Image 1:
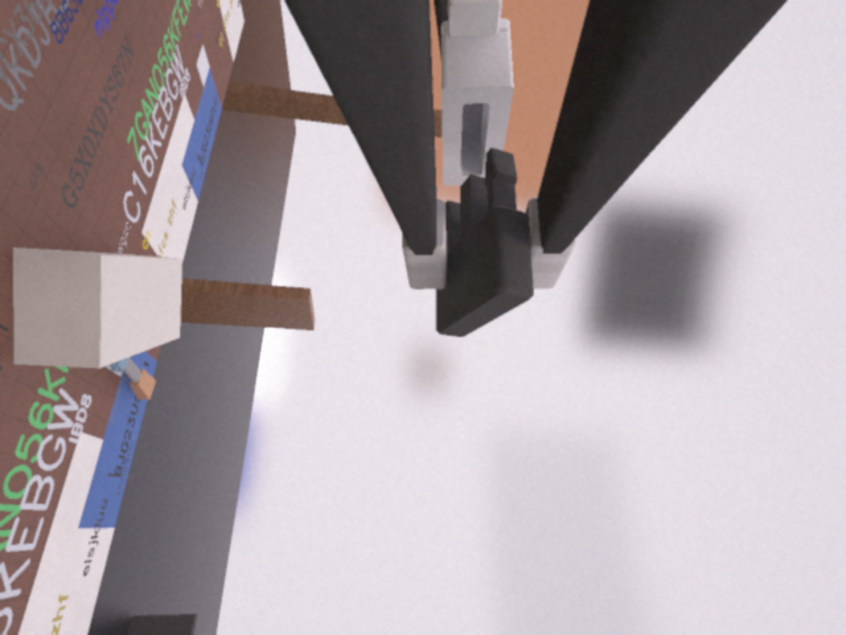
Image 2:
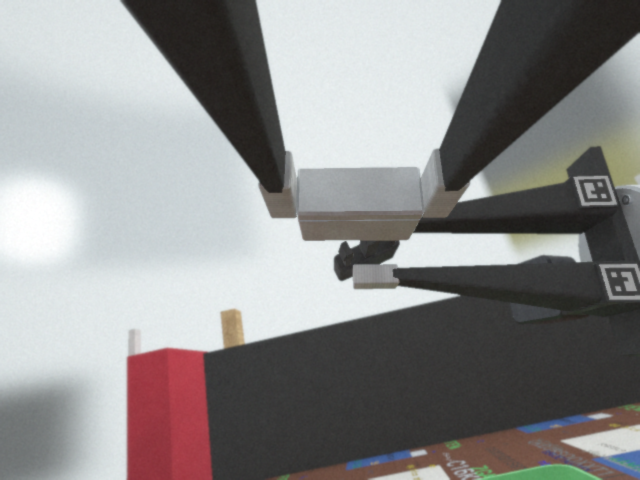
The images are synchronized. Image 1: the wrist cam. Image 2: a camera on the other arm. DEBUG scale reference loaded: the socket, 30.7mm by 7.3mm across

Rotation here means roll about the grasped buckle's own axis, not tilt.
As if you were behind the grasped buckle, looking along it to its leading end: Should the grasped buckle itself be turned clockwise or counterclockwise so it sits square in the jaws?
counterclockwise
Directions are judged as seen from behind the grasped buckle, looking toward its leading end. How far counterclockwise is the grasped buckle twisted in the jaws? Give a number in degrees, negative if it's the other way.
-25
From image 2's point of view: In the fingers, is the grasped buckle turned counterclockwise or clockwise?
counterclockwise
